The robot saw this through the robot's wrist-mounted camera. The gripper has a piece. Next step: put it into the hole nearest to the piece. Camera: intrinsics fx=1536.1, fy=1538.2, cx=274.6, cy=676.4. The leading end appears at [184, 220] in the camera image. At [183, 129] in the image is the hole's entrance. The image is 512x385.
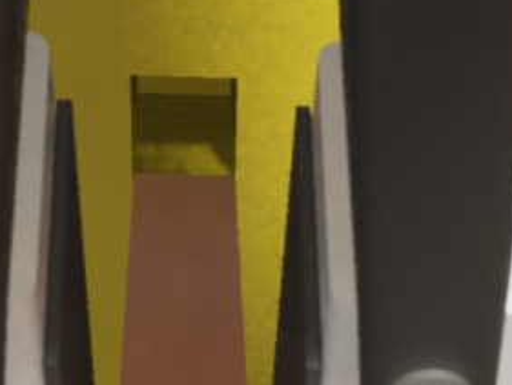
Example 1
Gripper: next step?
Move the piece 3.1 mm toward the camera. Then guide it straight in.
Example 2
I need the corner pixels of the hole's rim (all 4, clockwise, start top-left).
[130, 75], [237, 77], [235, 181], [132, 179]
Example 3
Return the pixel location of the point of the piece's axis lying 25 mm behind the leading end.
[183, 355]
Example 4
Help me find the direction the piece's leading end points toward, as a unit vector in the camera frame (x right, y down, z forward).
[-0.04, -0.65, 0.76]
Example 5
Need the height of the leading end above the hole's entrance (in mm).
13.6 mm
